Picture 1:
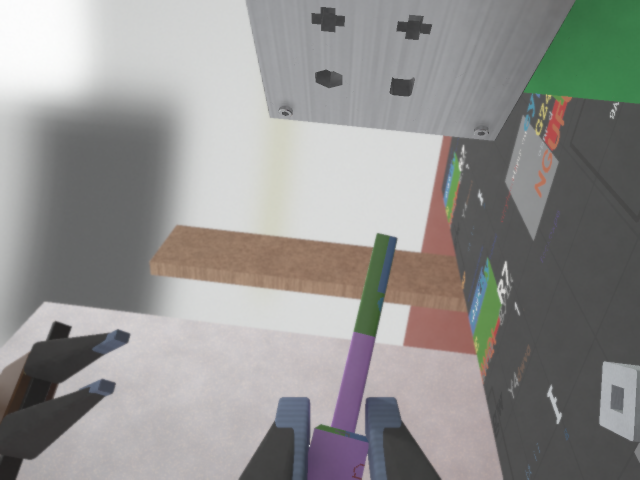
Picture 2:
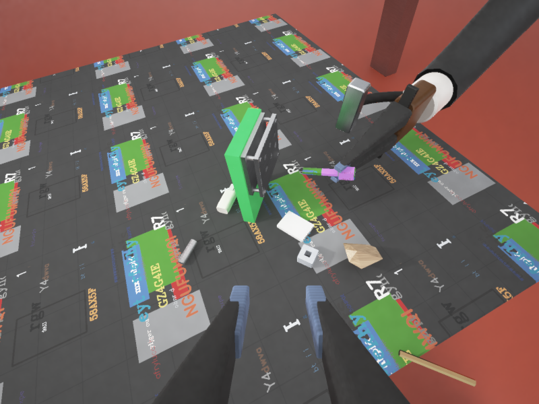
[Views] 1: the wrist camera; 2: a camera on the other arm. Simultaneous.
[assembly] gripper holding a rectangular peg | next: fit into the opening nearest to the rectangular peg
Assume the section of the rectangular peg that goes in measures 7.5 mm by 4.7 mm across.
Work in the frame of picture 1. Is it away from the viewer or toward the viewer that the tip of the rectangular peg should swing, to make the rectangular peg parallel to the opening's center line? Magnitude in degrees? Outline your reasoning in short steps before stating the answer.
If it were straight, the rectangular peg would be seen about 71° from end-on
It's seen about 70° from end-on
Its rear end leans 71 - 70 = 1° toward the viewer, so its tip points away from the viewer
Answer: Toward, 1°
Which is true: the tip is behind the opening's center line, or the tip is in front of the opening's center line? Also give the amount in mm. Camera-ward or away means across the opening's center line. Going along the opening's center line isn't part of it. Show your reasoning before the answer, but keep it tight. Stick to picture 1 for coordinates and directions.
Picture 1: tip at [385, 240], opening at [402, 86]
Picture 2: tip at [303, 170], opening at [266, 168]
Let g be the gap along the axis, d the offset away from picture 1's camera, and s the offset to the right in picture 1
s ≈ -0.5 mm
In picture 1 it looks 33.0 mm out along the axis: 0.81 g + 0.59 d = 33.0
In picture 2 it looks 42.8 mm out along the axis: 0.97 g - 0.15 d + 0.19 s = 42.8
Solving: g = 43.6 mm, d = -3.9 mm
Answer: In front, 3.9 mm
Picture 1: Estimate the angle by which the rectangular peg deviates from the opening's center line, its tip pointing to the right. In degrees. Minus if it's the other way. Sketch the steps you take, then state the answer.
Tip at [385, 240]
30 mm back along its center line: [354, 376]
If it were straight, that would be at [373, 380]
The difference has a component of 18.6 px to the left
At about 4.96 px/mm, that's 18.6 / 4.96 = 3.8 mm
Its rear end leans asin(3.8 / 30) = 7° that way, so its tip points to the right
Answer: 7
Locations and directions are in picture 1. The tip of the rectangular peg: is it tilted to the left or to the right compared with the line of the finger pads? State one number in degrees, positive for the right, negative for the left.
14
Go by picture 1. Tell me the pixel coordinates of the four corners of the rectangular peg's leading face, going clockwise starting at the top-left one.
[376, 232], [398, 237], [394, 248], [374, 243]
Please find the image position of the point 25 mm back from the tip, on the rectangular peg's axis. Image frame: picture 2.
[324, 172]
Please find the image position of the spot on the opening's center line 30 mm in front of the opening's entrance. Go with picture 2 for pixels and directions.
[291, 172]
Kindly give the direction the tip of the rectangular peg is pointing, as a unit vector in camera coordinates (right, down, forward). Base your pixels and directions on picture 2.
[-0.95, -0.09, 0.30]
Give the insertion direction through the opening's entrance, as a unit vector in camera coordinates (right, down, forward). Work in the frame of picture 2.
[-0.96, -0.17, 0.20]
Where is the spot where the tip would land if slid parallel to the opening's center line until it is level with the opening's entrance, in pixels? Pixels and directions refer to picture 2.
[267, 165]
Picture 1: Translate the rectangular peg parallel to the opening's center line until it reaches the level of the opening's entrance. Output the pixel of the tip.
[400, 76]
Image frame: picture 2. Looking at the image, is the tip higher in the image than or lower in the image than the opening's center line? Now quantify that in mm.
Higher, 3.5 mm
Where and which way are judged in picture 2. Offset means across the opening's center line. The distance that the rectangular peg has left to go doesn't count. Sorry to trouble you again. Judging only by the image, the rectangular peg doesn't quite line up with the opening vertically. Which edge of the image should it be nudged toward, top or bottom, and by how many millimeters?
Bottom, 3.5 mm
